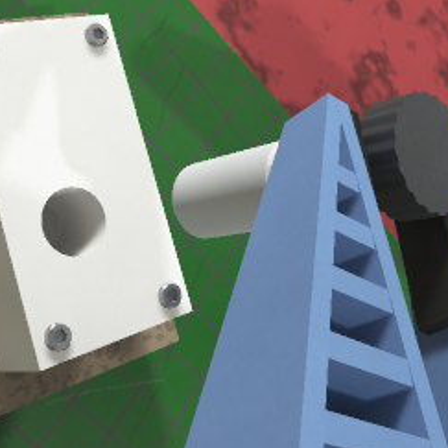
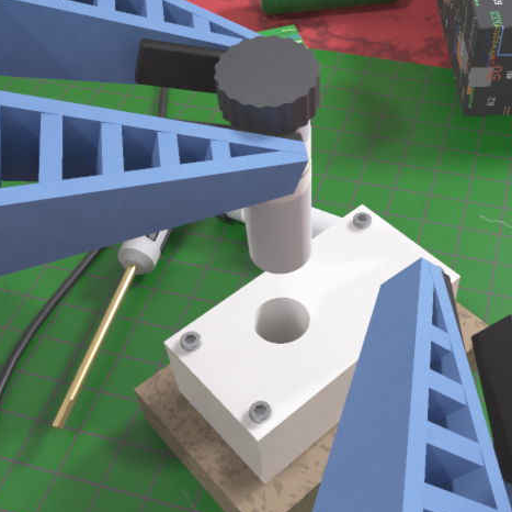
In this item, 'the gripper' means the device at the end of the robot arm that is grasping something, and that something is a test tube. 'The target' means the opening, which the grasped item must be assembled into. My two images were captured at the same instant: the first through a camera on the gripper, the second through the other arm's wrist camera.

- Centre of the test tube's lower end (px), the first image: [199, 201]
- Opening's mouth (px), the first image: [74, 221]
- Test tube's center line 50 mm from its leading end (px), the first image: [409, 157]
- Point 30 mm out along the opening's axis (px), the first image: [137, 198]
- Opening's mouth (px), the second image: [281, 319]
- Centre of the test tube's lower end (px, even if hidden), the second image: [280, 250]
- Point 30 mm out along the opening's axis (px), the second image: [275, 250]
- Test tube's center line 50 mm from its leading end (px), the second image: [268, 88]
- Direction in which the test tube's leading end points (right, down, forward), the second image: [0.01, 0.55, 0.84]
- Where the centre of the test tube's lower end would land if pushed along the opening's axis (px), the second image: [288, 344]
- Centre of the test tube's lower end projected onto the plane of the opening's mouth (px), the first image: [107, 230]
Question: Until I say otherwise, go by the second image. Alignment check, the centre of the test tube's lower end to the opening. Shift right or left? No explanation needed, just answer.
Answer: Left
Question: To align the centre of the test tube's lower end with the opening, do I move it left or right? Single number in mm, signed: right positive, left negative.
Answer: -1.4
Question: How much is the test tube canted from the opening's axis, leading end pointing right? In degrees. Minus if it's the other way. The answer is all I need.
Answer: 0
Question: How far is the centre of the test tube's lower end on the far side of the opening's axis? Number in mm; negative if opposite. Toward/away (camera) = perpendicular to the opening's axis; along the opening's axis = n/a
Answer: -8.6
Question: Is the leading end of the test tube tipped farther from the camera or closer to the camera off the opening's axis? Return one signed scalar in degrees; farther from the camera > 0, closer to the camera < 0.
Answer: 6
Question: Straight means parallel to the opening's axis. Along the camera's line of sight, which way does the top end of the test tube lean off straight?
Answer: Toward the camera
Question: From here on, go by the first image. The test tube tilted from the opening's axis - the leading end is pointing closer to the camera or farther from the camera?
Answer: Closer
